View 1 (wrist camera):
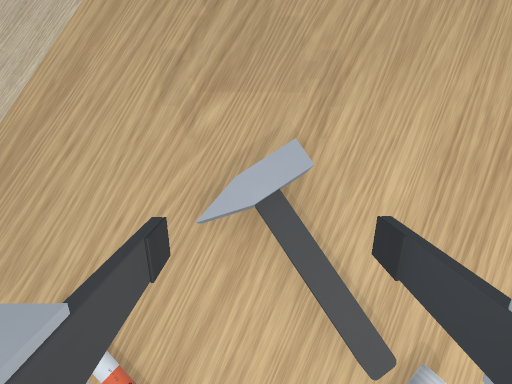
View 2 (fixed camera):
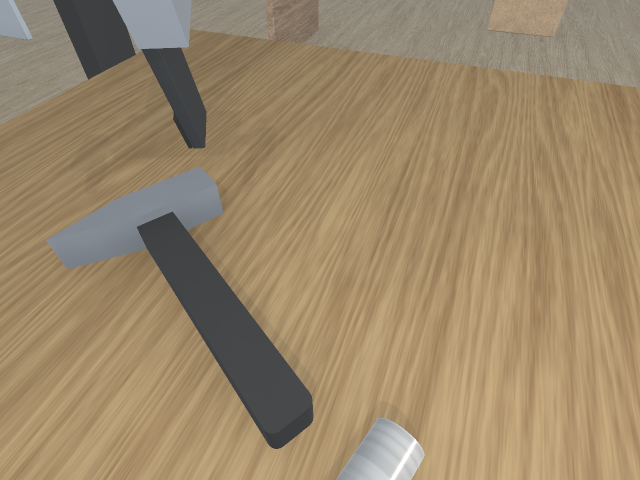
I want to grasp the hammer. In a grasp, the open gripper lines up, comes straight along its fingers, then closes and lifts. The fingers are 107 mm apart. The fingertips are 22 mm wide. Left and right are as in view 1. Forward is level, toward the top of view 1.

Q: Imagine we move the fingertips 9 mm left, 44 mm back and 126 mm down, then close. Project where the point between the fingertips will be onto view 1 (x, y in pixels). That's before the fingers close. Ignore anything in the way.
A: [254, 275]

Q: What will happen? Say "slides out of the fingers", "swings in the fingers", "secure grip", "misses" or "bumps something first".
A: bumps something first

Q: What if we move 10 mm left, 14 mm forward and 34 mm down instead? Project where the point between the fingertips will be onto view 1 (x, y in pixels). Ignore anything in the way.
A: [253, 213]

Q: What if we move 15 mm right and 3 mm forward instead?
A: [301, 229]

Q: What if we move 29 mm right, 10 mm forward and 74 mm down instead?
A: [300, 221]

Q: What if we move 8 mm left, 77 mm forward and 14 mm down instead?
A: [255, 110]
